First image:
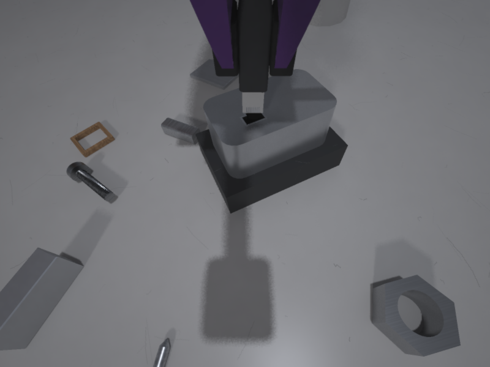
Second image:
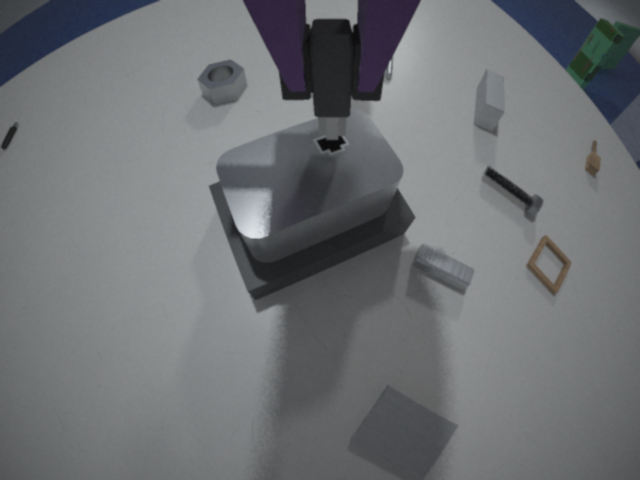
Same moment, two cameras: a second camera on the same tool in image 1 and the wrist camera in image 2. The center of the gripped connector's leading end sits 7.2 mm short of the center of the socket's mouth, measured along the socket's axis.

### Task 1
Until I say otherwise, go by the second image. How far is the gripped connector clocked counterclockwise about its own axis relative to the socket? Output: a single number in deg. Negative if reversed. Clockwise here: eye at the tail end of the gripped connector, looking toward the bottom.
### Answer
-27
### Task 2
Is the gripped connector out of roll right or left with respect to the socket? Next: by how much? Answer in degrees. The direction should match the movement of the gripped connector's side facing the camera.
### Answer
Left, 27°
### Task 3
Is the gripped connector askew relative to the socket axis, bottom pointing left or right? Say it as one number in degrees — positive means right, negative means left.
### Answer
3
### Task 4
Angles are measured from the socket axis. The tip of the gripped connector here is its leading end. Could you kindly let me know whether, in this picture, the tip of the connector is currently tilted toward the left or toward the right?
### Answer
The tip is tilted toward the right.
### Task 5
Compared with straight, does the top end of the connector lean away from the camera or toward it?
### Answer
toward
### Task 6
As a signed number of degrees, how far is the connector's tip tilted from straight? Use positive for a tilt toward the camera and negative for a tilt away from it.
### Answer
-2°
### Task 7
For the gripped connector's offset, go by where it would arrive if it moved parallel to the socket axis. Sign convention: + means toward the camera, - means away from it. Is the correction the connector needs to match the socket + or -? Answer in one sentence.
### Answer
The correction is +.
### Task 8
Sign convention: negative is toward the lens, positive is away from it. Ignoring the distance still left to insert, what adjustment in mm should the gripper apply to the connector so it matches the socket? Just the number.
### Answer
-1
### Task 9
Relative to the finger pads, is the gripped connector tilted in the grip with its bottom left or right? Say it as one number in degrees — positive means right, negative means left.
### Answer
1
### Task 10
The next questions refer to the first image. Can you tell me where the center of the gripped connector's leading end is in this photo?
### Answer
(252, 109)
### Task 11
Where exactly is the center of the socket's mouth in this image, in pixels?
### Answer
(253, 117)
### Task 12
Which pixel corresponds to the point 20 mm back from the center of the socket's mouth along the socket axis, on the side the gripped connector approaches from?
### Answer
(252, 88)
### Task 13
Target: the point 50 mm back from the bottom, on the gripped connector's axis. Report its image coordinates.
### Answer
(255, 7)
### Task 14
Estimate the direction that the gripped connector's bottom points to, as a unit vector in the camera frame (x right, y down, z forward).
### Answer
[0.01, 0.56, 0.83]
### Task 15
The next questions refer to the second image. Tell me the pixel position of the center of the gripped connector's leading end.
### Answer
(332, 130)
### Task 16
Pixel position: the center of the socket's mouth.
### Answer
(331, 141)
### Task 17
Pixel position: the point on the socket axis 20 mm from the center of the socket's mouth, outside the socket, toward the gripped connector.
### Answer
(333, 112)
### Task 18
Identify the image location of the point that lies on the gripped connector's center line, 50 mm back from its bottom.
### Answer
(331, 37)
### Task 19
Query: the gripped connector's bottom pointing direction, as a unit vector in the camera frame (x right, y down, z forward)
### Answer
[0.04, 0.33, 0.94]
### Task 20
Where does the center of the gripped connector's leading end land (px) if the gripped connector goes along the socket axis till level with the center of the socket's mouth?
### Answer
(331, 140)
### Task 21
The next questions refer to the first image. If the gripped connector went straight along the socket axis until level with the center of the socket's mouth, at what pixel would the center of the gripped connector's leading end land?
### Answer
(253, 118)
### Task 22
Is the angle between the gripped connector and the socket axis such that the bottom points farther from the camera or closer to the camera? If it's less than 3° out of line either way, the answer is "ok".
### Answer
ok
